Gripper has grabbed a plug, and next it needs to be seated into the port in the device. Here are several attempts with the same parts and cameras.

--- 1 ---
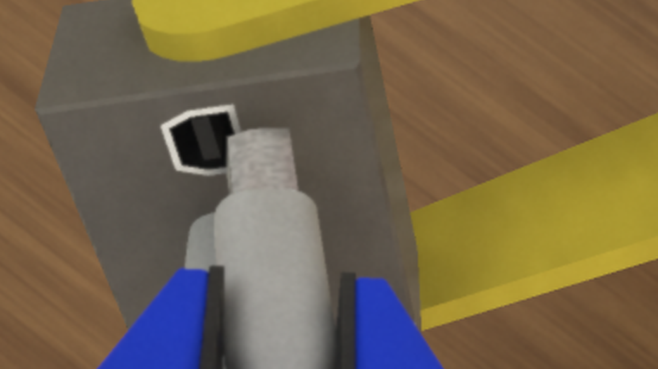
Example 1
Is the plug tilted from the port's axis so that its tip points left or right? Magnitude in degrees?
Left, 7°
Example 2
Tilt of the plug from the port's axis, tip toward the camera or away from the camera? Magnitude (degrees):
Toward, 1°
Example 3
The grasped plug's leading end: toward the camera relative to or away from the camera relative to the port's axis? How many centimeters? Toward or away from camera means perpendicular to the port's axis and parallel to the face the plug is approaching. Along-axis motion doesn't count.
Toward, 0.21 cm
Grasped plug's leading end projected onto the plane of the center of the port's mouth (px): (258, 135)
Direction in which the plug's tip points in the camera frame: [-0.15, -0.72, 0.68]
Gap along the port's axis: 0.36 cm

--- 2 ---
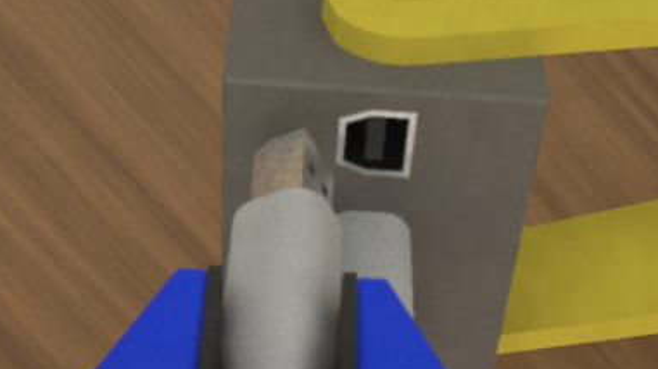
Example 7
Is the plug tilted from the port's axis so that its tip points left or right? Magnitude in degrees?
0°
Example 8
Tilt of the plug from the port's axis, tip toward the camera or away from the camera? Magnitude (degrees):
0°
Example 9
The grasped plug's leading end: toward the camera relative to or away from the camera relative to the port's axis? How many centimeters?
Toward, 0.07 cm
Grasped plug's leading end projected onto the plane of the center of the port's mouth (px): (293, 136)
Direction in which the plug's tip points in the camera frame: [-0.01, -0.69, 0.72]
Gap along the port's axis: 0.47 cm

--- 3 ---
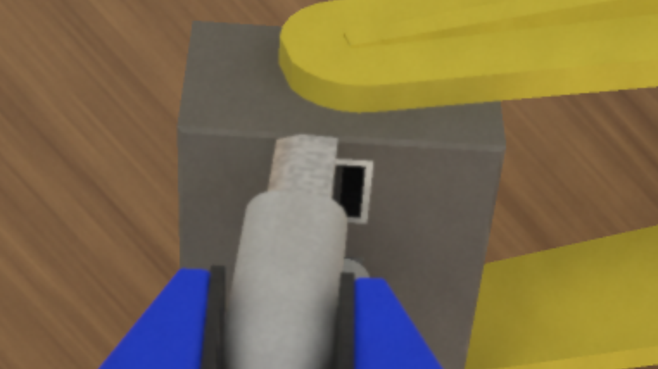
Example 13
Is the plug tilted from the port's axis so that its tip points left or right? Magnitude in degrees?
Right, 4°
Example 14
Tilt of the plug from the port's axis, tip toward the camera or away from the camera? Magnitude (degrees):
0°
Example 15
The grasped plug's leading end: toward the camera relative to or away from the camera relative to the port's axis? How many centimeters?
Toward, 0.51 cm
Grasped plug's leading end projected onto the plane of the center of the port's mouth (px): (306, 157)
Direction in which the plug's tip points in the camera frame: [0.04, -0.69, 0.72]
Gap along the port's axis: 0.04 cm

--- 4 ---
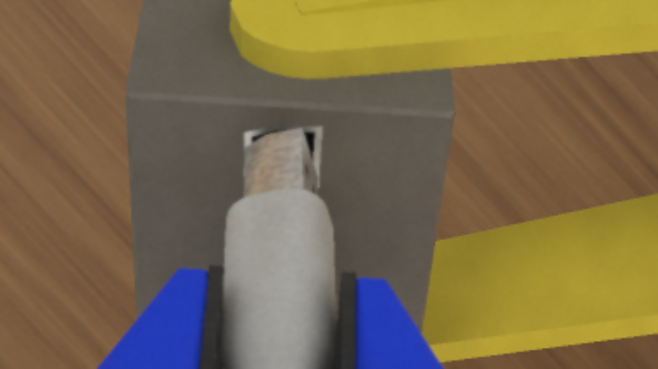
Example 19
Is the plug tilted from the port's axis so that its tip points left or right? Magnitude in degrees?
Left, 2°
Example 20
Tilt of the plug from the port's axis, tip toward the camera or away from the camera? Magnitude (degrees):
Toward, 1°
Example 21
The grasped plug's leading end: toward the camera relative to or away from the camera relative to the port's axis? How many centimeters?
Toward, 0.27 cm
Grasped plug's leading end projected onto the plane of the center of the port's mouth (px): (281, 140)
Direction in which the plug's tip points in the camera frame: [-0.06, -0.70, 0.71]
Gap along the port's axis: 0.34 cm

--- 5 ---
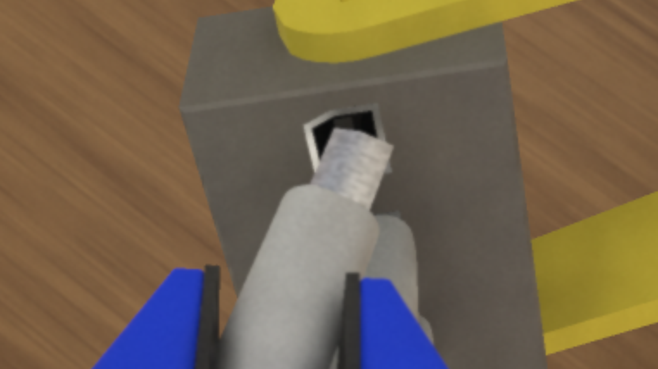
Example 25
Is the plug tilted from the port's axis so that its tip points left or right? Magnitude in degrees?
Right, 14°
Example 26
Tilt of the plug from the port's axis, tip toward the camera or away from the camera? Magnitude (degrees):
Toward, 9°
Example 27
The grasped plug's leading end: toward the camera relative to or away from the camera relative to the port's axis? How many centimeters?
Toward, 0.06 cm
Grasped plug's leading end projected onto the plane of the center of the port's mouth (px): (356, 140)
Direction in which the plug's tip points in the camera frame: [0.24, -0.71, 0.66]
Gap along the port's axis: 0.33 cm
